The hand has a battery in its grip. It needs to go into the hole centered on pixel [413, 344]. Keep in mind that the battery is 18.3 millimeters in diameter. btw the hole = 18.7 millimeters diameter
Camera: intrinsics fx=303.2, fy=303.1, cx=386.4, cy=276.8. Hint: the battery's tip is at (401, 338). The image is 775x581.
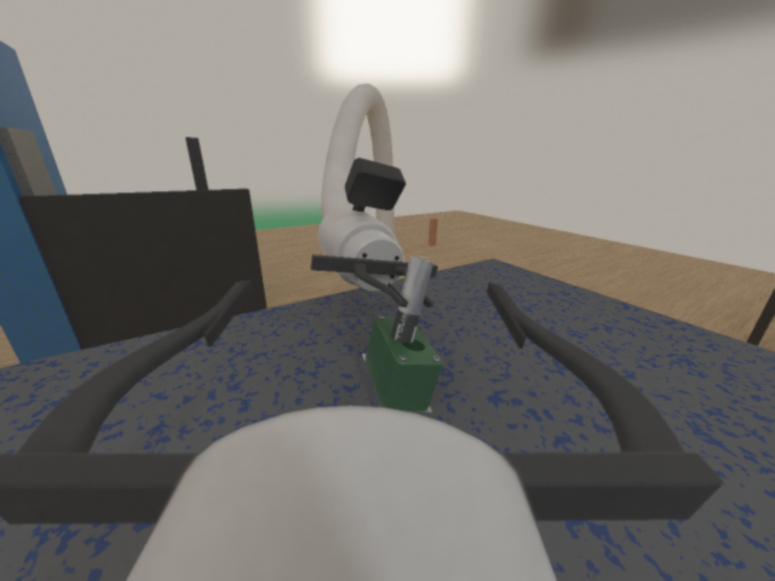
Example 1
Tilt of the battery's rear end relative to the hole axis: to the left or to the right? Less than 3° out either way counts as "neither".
neither
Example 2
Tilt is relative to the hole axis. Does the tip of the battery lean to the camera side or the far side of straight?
It leans to the camera side, by 9°.
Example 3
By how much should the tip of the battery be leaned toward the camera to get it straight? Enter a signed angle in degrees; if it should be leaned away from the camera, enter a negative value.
-9°
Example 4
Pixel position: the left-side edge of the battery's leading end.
(390, 335)
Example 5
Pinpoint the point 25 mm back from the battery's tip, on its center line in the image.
(409, 308)
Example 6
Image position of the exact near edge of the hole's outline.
(411, 350)
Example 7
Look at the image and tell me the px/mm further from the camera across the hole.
0.6
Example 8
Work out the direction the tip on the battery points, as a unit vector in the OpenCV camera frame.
[-0.23, 0.96, 0.14]
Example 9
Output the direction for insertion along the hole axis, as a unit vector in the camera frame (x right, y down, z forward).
[-0.22, 0.93, 0.30]
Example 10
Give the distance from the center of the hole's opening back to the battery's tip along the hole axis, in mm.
1.5 mm
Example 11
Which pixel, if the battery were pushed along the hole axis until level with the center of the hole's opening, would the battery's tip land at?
(401, 339)
